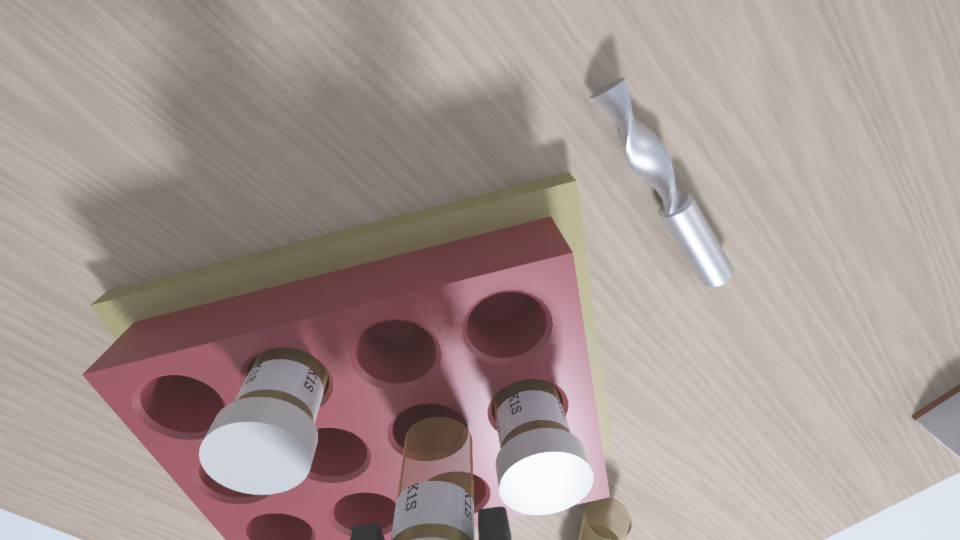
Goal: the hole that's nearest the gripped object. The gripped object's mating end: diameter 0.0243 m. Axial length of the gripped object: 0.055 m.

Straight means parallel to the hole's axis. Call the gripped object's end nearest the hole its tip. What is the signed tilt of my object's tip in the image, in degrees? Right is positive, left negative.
3°
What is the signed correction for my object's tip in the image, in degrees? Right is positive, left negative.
-3°
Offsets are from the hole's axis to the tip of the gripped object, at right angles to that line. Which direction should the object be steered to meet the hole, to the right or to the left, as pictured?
It should be steered to the left.
